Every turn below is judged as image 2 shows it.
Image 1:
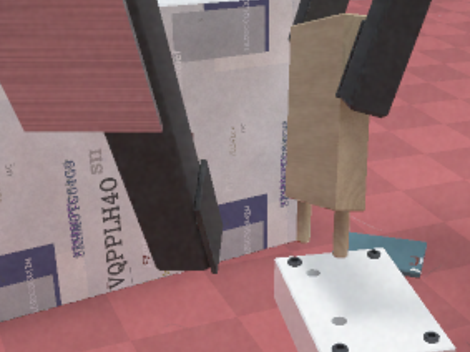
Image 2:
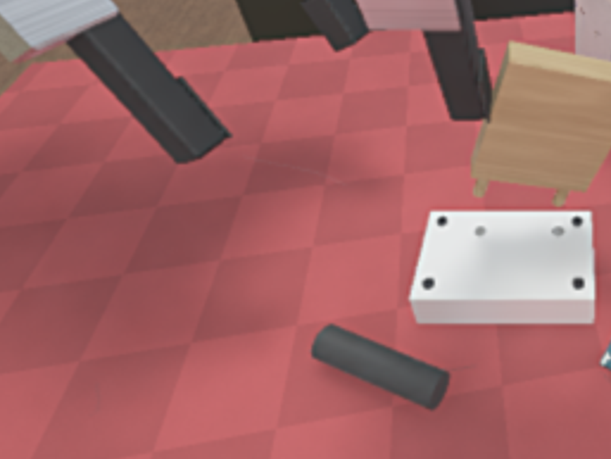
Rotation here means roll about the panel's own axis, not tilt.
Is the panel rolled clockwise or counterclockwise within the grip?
Counterclockwise

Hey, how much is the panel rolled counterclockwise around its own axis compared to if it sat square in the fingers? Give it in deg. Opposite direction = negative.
5
